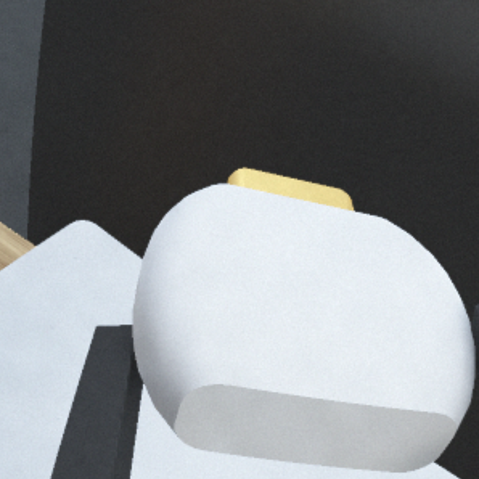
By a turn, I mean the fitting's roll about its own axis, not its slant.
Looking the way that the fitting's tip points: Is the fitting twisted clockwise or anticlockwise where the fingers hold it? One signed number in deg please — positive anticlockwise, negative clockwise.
-19.2

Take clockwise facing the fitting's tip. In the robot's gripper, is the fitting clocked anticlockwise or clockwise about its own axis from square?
Anticlockwise
